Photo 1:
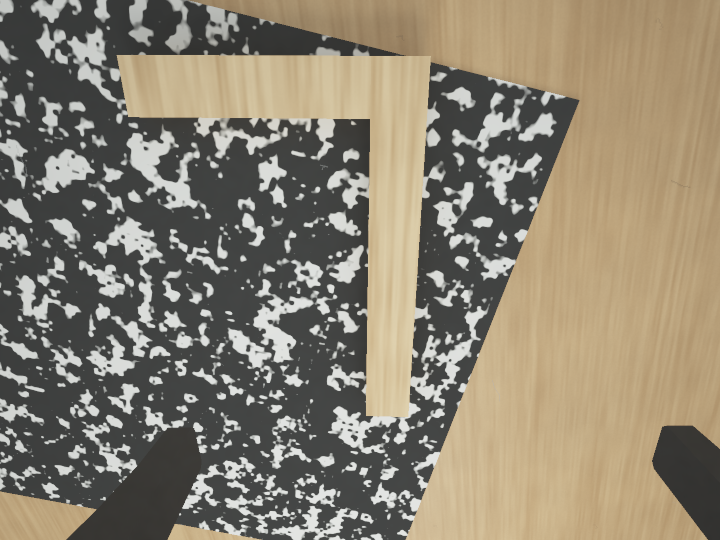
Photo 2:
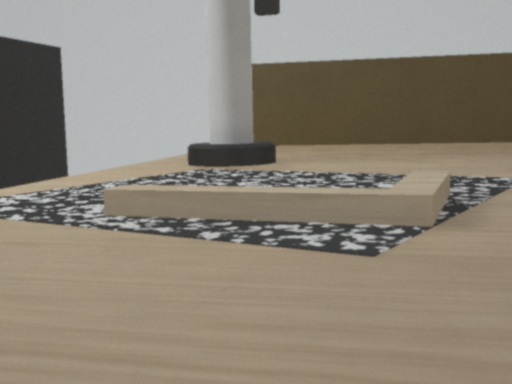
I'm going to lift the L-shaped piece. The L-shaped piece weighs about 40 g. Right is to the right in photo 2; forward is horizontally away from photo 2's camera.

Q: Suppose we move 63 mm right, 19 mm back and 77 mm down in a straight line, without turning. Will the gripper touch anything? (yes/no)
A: no
